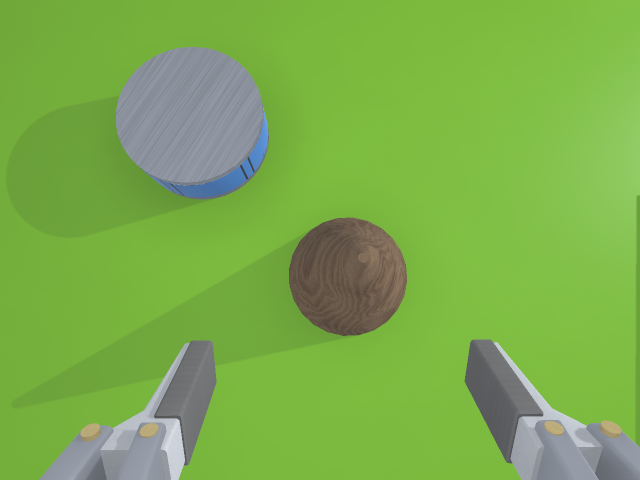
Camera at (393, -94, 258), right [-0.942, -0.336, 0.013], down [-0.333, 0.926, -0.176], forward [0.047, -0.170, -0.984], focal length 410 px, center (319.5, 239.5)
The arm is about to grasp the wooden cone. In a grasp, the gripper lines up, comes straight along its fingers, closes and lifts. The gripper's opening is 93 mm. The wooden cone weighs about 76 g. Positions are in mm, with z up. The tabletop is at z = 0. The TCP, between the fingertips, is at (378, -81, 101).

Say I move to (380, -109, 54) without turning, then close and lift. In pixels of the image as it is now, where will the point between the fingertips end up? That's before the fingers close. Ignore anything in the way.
(350, 293)

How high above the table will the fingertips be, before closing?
54 mm

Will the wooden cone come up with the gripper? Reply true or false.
false
